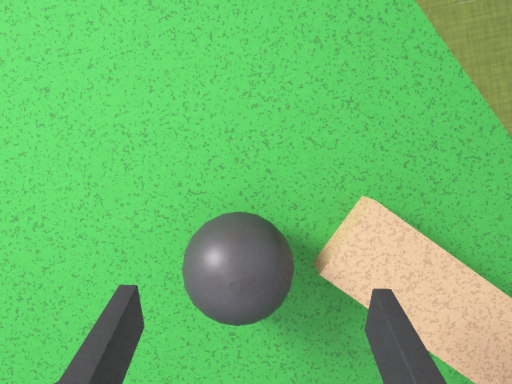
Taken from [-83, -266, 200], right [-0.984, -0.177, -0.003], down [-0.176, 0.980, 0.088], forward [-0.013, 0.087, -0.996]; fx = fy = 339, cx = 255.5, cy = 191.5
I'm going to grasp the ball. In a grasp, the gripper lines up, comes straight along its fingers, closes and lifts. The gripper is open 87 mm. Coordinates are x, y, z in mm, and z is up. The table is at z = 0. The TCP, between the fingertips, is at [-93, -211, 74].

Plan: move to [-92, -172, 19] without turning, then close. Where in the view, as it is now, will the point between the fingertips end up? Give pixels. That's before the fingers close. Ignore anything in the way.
[242, 332]

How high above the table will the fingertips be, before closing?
19 mm

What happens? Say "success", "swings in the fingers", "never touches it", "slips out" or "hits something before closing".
never touches it
